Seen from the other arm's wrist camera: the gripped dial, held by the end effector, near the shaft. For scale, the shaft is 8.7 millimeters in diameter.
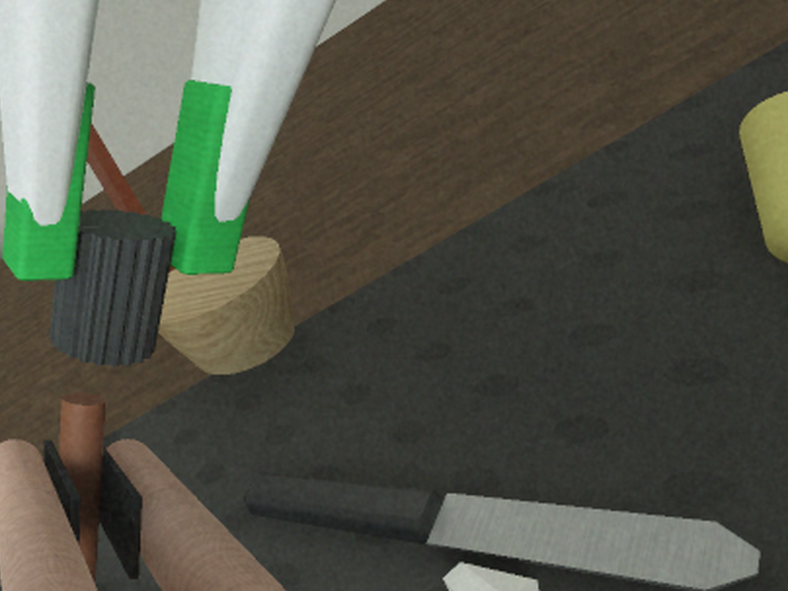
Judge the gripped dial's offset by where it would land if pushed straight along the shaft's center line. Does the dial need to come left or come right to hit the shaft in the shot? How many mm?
Left, 2.8 mm
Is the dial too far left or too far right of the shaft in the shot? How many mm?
Right, 2.8 mm
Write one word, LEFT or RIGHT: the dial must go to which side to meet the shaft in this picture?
LEFT
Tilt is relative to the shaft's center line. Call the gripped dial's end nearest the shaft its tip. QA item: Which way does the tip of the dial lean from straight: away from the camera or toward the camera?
The tip leans 14° away from the camera.
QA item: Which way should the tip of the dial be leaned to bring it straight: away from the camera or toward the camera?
The tip should be leaned 14° toward the camera.
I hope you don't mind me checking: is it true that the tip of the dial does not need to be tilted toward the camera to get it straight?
No
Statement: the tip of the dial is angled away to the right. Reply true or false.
false
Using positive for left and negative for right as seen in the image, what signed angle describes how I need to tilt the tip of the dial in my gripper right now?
-4°
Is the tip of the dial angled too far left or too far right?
Too far left
